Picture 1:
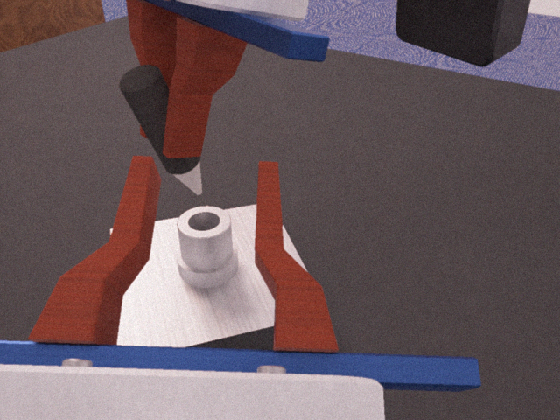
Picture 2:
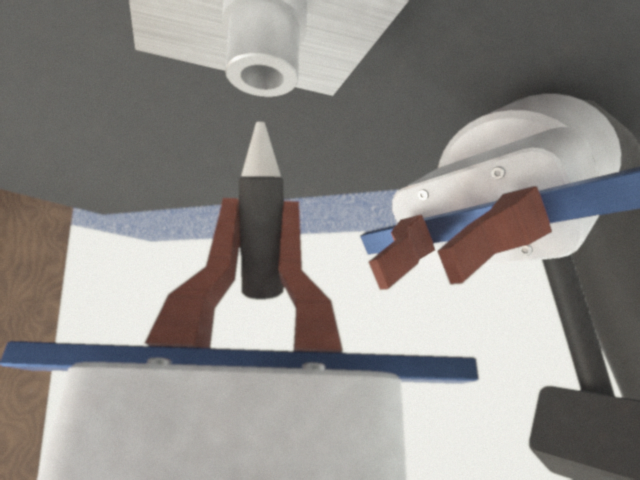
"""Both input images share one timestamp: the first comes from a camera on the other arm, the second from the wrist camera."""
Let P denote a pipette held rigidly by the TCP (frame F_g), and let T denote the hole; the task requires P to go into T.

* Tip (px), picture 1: (199, 192)
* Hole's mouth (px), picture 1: (204, 221)
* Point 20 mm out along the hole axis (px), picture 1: (199, 178)
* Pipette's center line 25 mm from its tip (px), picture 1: (173, 143)
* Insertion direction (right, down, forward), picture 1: [-0.01, 0.81, 0.58]
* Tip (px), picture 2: (260, 122)
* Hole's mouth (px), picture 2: (262, 77)
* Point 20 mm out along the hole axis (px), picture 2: (259, 140)
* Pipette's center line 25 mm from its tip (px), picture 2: (261, 206)
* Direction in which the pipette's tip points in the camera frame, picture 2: [0.01, -0.99, -0.16]
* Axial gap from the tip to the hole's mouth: 14 mm
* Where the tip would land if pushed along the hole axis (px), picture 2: (262, 79)
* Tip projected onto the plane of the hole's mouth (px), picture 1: (202, 221)

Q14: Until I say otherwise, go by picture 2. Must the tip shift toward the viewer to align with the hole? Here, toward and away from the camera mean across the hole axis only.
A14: Yes

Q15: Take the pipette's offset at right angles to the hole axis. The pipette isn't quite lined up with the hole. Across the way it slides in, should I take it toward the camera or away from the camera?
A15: toward

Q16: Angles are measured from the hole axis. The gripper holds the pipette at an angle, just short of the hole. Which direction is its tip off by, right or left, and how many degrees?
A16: Left, 4 degrees

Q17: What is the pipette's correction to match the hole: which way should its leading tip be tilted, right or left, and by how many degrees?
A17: Right, 4 degrees

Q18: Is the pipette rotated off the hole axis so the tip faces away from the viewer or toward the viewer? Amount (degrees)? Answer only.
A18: 18 degrees toward

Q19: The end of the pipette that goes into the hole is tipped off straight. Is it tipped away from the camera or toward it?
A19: toward

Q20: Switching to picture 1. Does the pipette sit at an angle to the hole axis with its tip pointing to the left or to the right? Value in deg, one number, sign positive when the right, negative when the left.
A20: 16
